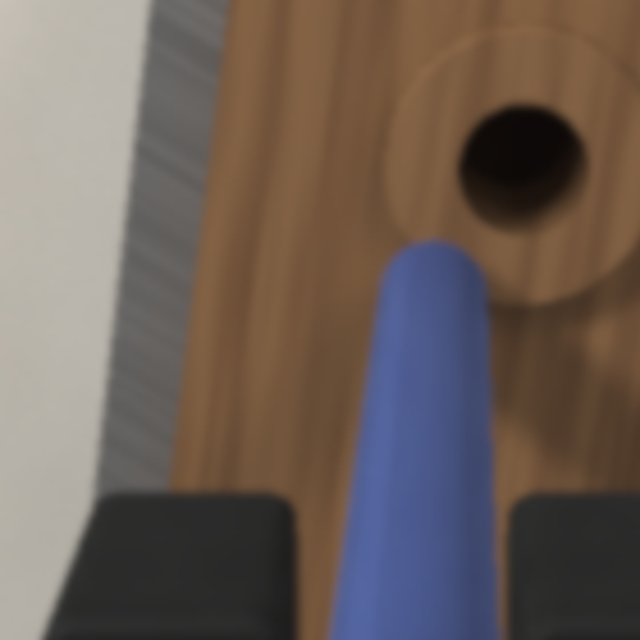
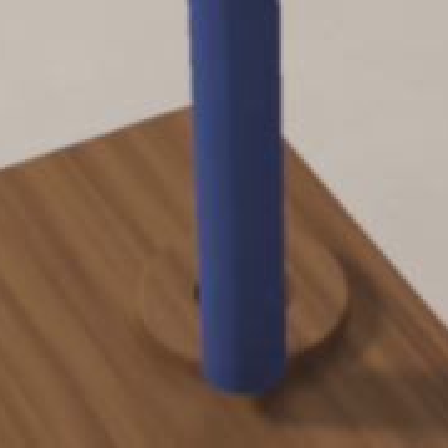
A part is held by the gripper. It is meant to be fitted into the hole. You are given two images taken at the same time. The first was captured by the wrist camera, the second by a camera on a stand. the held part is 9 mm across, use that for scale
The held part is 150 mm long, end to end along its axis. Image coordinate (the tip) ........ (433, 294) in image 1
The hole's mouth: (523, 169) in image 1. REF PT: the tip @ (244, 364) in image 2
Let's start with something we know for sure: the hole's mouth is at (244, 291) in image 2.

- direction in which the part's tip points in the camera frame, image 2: [-0.01, 0.84, 0.55]
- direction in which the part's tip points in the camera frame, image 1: [0.02, -0.34, 0.94]
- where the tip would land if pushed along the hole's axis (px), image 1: (433, 291)
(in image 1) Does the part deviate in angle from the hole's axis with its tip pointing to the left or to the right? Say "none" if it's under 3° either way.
none
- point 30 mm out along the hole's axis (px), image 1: (537, 226)
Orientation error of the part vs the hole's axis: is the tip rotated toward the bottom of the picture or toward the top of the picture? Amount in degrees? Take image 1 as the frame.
0.1° down
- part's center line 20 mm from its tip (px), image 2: (240, 221)
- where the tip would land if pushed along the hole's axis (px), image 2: (244, 372)
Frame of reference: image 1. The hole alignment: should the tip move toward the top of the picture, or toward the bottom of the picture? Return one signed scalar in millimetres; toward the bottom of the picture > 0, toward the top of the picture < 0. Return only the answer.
-10
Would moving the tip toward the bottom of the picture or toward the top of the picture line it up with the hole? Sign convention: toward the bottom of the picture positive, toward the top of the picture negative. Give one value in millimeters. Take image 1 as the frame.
-10
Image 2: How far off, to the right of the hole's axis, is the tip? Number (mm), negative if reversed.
0
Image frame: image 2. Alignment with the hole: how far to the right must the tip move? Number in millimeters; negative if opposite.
0
